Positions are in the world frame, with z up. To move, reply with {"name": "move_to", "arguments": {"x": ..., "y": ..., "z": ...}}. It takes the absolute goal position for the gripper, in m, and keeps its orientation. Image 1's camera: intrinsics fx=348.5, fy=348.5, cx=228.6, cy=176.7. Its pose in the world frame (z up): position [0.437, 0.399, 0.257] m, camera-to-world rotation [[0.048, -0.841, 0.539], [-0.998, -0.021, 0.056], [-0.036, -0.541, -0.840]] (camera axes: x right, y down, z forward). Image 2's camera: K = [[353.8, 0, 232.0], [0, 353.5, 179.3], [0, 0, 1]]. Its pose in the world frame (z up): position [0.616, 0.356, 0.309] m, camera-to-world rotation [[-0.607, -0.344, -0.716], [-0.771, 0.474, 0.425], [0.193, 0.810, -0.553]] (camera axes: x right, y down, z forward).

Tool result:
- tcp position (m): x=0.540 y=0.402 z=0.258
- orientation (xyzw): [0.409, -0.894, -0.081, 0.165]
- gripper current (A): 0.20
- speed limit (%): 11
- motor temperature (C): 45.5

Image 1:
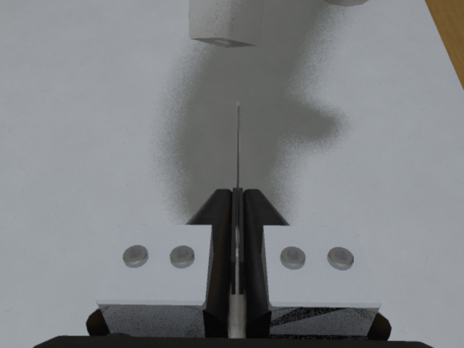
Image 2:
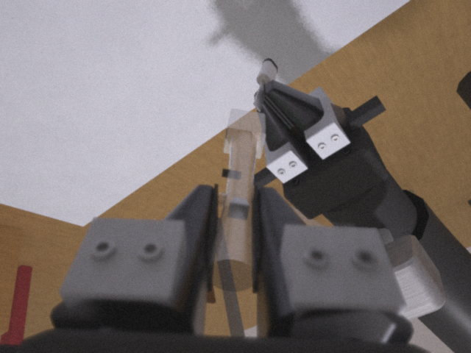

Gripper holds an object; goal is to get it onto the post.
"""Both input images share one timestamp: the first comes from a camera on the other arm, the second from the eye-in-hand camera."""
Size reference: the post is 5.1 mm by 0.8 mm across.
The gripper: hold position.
{"name": "move_to", "arguments": {"x": 0.540, "y": 0.402, "z": 0.258}}
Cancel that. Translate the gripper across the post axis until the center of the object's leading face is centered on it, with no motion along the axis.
{"name": "move_to", "arguments": {"x": 0.540, "y": 0.398, "z": 0.258}}
